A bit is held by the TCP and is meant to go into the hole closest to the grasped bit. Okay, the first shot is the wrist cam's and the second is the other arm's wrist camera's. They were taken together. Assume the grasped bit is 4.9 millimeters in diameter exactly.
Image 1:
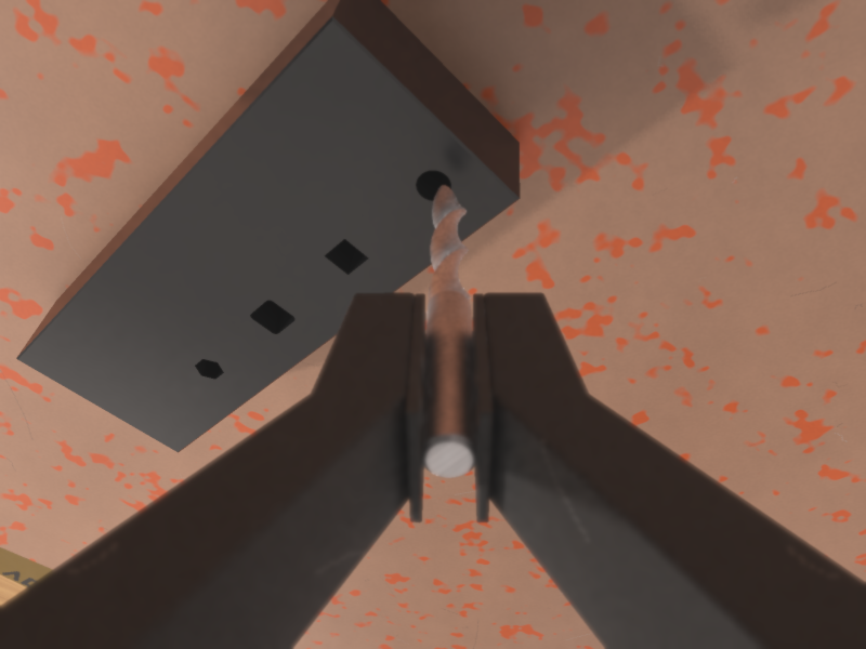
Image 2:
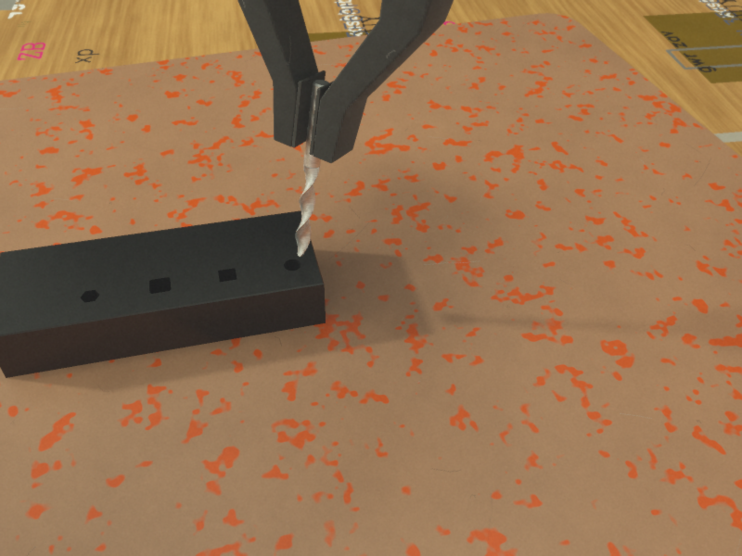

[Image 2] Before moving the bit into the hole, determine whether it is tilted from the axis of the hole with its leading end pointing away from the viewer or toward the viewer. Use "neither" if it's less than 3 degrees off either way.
toward

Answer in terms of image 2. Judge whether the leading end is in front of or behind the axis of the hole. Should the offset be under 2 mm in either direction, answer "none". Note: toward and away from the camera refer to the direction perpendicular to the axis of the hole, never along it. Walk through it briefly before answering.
Image 2: leading end at (301, 252), hole at (292, 264)
Image 1: leading end at (449, 199), hole at (433, 185)
Let g be the gap along the axis, d the offset away from image 2's camera, and s the offset to the right in image 2
s ≈ 3.0 mm
In image 2 it looks 3.8 mm out along the axis: 0.74 g + 0.67 d - 0.01 s = 3.8
In image 1 it looks 1.6 mm out along the axis: 0.53 g - 0.6 d - 0.6 s = 1.6
Solving: g = 5.7 mm, d = -0.6 mm
Final answer: none

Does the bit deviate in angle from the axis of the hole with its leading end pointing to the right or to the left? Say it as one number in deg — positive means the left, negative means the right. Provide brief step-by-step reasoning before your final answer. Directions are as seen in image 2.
Leading end at (301, 252)
50 mm back along its center line: (319, 106)
If it were straight, that would be at (291, 114)
The difference has a component of 28.3 px to the right
At about 3.65 px/mm, that's 28.3 / 3.65 = 7.8 mm
Its tail end leans asin(7.8 / 50) = 9° that way, so its leading end points to the left
Final answer: 9
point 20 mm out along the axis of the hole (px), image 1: (421, 264)
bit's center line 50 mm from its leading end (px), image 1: (449, 409)
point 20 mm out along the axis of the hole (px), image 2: (288, 216)
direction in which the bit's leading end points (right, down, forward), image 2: [-0.17, 0.79, 0.59]
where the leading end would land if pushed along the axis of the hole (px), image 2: (301, 265)
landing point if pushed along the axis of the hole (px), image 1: (451, 179)
